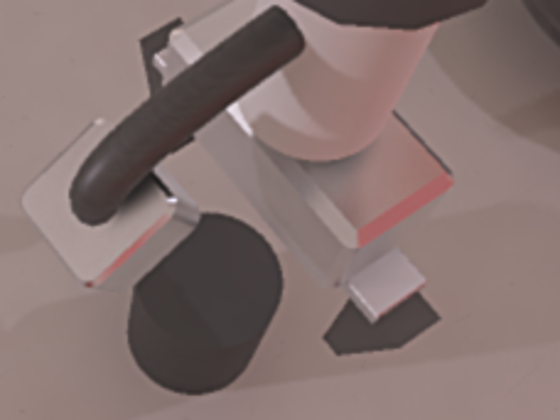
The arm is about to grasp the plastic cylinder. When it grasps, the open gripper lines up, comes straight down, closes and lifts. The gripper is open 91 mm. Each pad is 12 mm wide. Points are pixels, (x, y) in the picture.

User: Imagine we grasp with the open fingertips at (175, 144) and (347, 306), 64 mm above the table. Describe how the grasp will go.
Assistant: The fingers miss it, and close on air.
